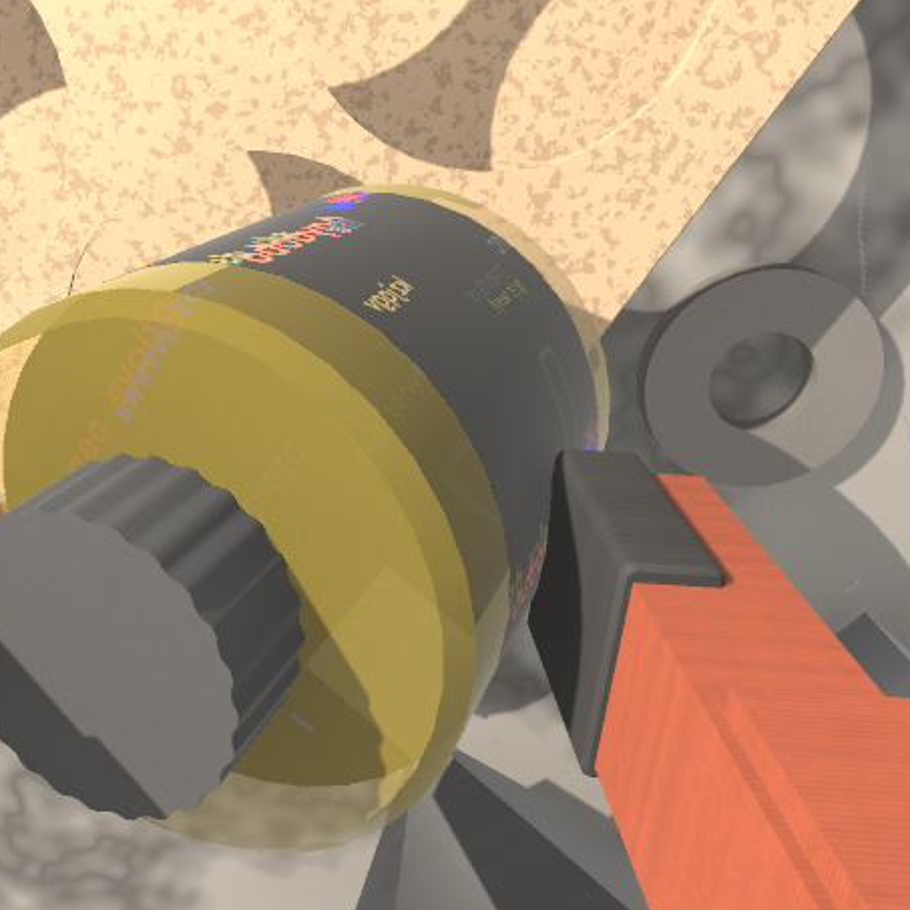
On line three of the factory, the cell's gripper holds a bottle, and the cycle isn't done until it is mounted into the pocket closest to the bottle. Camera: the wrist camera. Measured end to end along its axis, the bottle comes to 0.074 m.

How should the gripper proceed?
Tilt the bottle's rear end 25° right and 3° away from the camera, pivoting on its leading end. Move the bottle 0.0204 m left and 0.0029 m towards the camera. Then guide it straight in.
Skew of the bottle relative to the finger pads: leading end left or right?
Right
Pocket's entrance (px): (254, 344)
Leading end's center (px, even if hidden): (400, 387)
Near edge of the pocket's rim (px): (233, 152)
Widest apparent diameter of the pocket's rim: 382 px
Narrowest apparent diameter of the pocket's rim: 362 px
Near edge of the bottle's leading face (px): (393, 196)
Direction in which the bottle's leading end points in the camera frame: [0.46, -0.32, 0.83]
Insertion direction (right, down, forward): [0.04, -0.36, 0.93]
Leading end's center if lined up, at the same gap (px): (250, 379)
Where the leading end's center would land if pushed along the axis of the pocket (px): (390, 351)
